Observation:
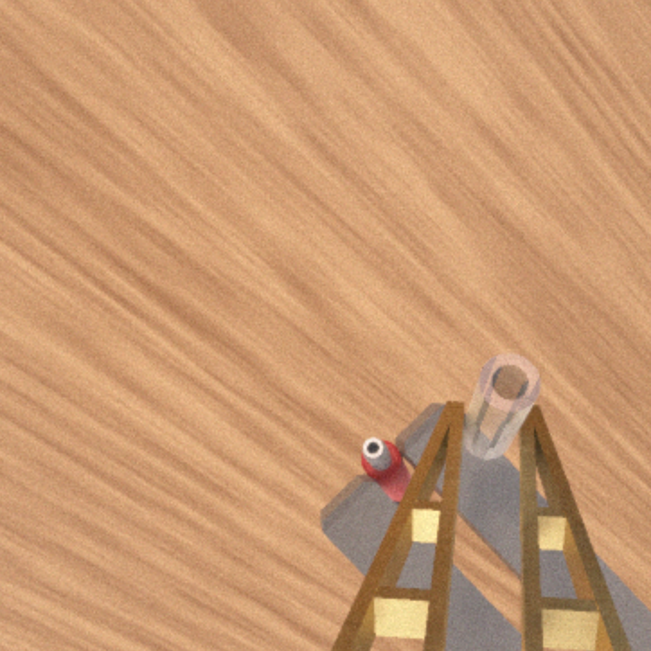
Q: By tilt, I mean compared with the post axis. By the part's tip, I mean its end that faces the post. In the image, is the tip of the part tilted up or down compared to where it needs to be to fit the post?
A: down
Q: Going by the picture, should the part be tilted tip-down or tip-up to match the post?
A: tip-up
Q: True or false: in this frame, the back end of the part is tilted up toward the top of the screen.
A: True
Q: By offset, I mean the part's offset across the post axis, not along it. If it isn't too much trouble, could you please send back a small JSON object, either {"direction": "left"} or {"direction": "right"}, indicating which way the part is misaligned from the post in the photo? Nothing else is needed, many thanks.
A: {"direction": "right"}
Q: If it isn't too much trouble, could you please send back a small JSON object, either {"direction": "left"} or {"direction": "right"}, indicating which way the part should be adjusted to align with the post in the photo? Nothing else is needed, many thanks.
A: {"direction": "left"}
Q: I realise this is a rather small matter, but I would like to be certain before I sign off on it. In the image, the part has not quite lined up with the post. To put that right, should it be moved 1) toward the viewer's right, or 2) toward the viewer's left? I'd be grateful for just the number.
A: 2
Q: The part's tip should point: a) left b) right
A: b
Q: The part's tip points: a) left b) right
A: a
